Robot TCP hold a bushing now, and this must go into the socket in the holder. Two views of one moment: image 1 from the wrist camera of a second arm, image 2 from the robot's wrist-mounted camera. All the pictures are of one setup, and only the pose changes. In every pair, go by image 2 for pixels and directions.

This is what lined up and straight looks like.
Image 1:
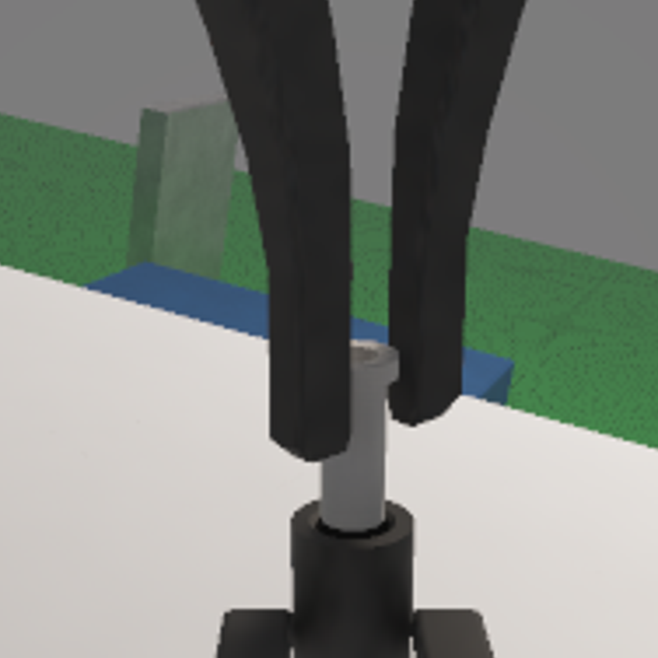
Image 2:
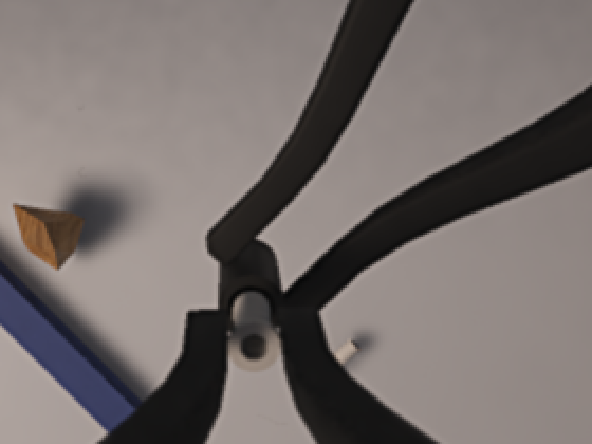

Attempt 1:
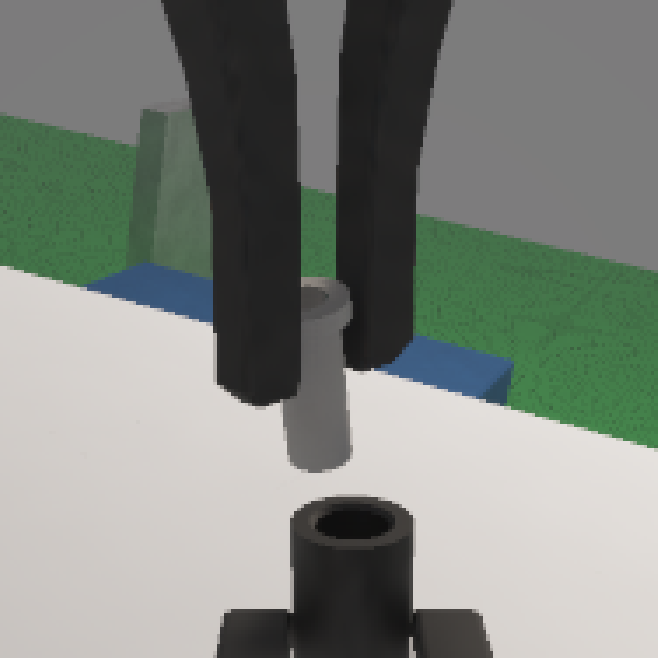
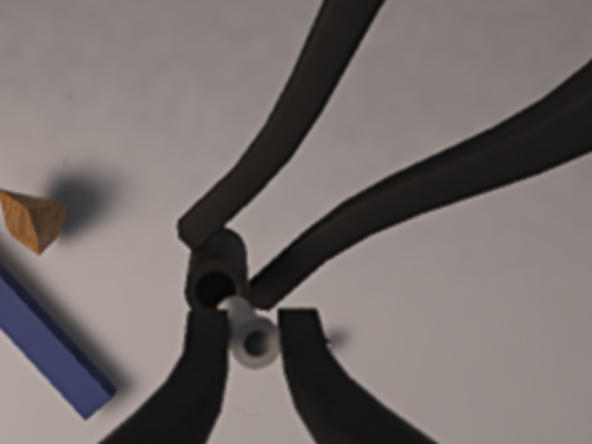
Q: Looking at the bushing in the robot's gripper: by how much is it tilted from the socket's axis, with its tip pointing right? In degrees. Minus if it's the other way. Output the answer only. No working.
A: -12

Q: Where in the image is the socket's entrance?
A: (216, 291)

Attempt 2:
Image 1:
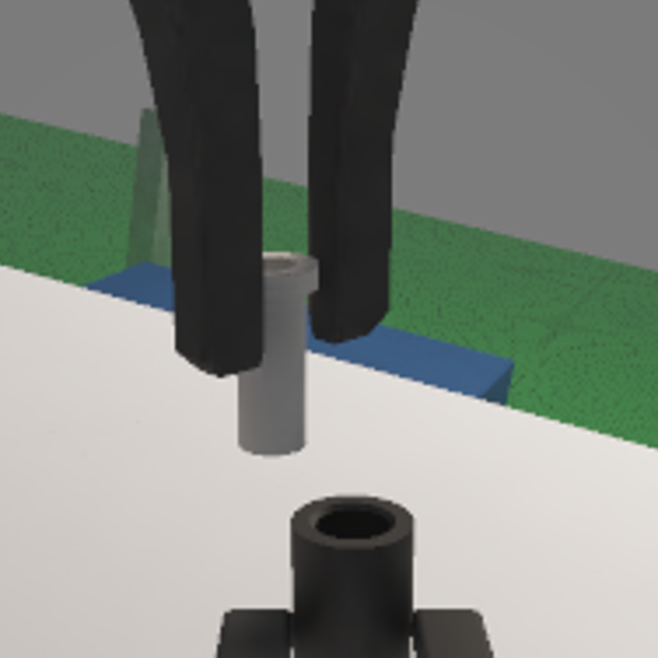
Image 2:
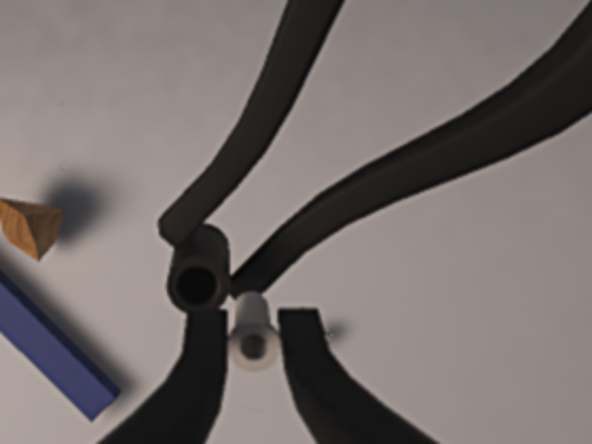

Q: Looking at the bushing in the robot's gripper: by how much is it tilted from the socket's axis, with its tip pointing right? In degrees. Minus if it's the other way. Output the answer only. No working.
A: 0

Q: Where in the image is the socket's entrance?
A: (198, 286)
